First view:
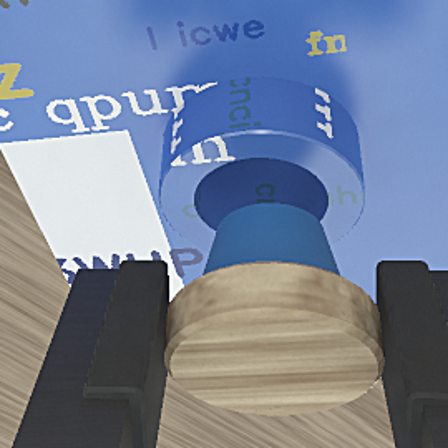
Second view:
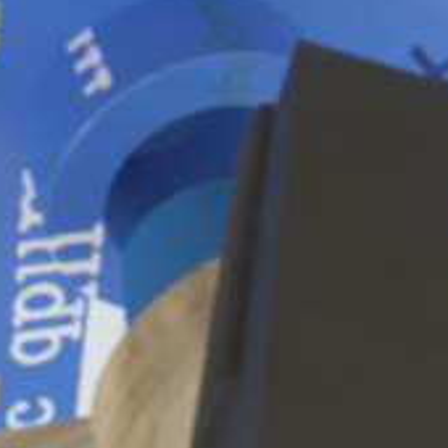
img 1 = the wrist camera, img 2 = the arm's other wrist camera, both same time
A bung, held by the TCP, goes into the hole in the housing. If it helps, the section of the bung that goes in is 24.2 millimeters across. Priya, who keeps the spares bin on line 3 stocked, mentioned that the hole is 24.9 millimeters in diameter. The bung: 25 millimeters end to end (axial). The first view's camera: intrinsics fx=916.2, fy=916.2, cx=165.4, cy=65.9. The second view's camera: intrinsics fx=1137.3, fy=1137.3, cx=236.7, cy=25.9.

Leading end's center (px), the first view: (270, 235)
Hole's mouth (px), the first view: (260, 202)
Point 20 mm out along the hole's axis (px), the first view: (261, 295)
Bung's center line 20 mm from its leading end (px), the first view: (272, 341)
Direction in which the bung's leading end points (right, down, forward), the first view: [0.06, -0.71, 0.70]
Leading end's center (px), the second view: (206, 248)
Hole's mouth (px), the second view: (210, 193)
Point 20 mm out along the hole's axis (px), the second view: (271, 321)
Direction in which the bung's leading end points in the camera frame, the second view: [-0.36, -0.53, 0.77]
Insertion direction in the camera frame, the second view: [-0.32, -0.53, 0.79]
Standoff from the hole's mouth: 10.9 mm
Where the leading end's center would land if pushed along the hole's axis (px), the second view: (176, 182)
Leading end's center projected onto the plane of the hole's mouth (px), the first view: (269, 186)

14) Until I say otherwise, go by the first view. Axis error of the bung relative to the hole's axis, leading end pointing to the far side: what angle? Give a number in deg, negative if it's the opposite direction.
-3

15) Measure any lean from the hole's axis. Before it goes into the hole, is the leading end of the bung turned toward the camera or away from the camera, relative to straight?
toward

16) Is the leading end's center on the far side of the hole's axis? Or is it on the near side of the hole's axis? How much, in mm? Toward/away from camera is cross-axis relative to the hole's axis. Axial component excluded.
Near side, 4.6 mm

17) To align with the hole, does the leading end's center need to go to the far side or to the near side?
Far side

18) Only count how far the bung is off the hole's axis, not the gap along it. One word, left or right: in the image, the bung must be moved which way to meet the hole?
left

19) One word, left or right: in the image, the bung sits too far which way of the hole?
right

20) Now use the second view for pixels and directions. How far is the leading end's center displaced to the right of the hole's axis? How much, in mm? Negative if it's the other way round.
-2.9

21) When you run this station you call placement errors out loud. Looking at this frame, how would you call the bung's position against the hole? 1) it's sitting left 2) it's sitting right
1
